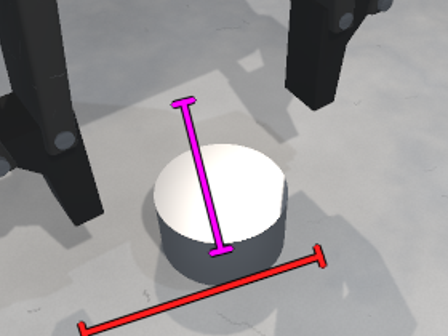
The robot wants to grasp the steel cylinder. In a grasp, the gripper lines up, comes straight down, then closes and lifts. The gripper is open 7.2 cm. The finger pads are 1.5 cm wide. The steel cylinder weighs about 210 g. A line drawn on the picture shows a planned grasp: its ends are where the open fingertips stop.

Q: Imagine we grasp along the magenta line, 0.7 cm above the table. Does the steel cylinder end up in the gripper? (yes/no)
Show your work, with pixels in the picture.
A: Open fingertips: (183, 102) and (221, 250)
Way in: a finger hits the steel cylinder at (204, 243).
Answer: no
